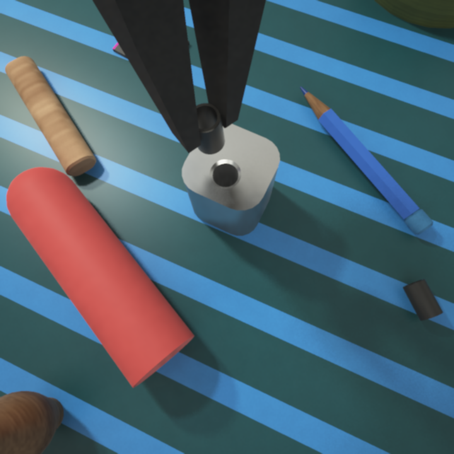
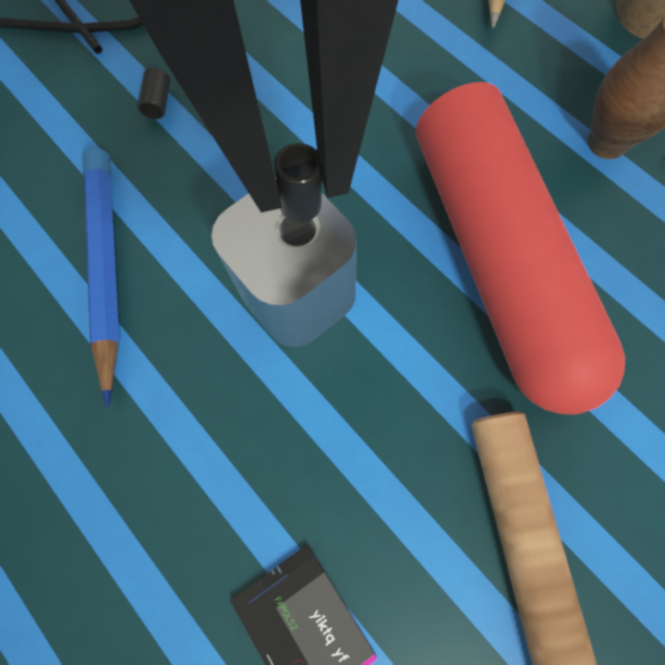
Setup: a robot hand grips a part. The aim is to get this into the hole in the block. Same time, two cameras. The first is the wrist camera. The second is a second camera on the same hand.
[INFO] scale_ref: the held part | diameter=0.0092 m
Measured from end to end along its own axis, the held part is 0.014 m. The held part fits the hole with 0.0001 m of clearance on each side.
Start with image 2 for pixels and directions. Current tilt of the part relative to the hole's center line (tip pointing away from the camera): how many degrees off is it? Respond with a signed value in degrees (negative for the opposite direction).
0
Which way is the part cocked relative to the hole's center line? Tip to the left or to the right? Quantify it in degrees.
4 deg left
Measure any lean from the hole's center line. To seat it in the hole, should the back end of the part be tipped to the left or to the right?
left
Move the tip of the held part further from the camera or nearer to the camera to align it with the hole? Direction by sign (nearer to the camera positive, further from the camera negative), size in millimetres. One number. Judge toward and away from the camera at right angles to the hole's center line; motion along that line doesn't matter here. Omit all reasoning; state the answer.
-4.9
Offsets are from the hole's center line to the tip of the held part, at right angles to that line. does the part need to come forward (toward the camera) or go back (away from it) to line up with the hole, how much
back, 4.9 mm
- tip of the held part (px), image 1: [210, 140]
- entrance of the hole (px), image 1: [225, 173]
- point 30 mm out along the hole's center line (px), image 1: [222, 129]
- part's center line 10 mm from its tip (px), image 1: [206, 125]
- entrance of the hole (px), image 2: [297, 227]
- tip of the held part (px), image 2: [300, 203]
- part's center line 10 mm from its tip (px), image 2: [299, 175]
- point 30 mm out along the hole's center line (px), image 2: [281, 151]
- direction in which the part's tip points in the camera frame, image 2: [-0.03, 0.33, 0.94]
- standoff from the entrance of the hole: 18.3 mm
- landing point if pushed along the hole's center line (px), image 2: [307, 243]
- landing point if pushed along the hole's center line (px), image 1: [213, 166]
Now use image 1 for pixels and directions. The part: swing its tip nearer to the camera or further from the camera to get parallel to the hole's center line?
nearer
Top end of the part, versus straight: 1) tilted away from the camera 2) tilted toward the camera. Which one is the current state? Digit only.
2
